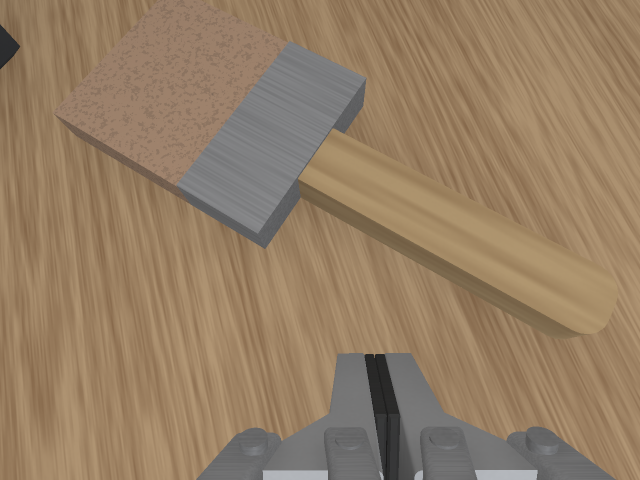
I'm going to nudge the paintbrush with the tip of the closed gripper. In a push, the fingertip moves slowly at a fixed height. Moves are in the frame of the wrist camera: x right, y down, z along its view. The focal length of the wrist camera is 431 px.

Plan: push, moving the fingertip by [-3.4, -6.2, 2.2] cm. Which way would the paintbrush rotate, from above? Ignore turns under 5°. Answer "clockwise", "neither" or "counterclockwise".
clockwise
